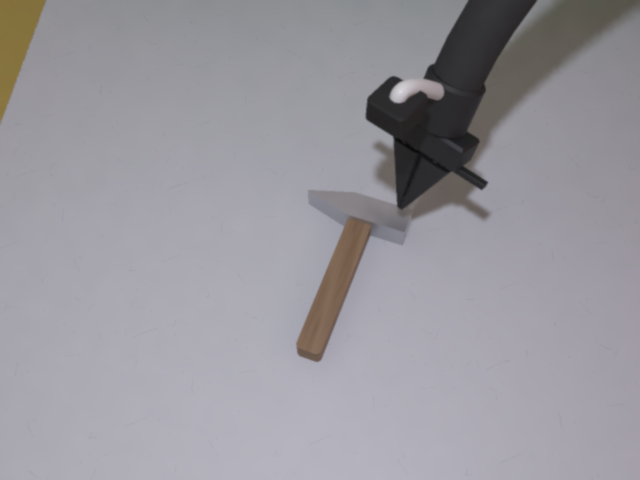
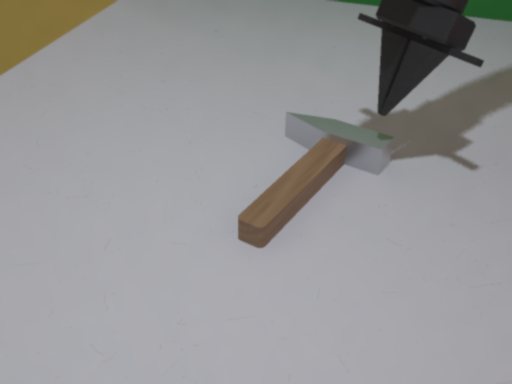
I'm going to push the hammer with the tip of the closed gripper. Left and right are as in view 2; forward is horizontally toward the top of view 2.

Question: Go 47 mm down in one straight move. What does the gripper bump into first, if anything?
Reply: The hammer
